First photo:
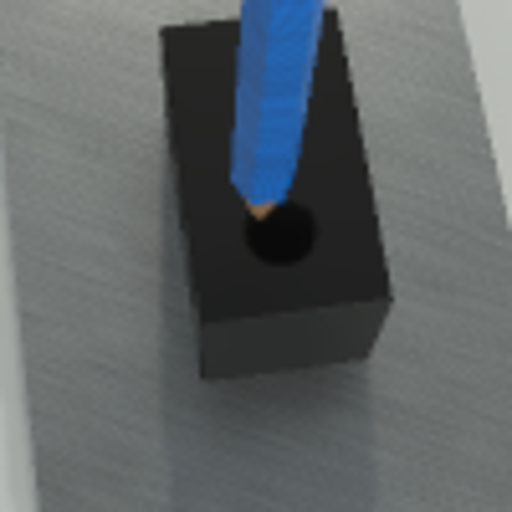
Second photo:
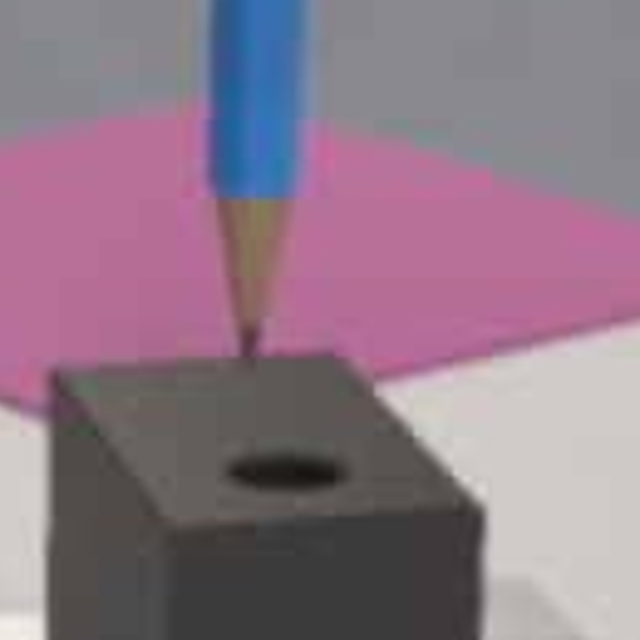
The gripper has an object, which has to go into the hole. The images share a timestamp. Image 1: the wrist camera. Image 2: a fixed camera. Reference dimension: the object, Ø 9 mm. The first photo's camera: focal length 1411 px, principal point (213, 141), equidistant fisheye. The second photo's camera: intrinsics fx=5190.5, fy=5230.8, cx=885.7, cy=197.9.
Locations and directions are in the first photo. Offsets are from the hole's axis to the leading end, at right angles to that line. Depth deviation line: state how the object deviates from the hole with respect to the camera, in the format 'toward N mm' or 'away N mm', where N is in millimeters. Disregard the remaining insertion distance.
toward 2.5 mm
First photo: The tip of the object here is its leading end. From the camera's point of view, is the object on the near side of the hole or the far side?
The near side.
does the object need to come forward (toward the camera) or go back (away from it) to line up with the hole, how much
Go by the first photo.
back, 2.5 mm
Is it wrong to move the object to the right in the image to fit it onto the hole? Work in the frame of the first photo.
No
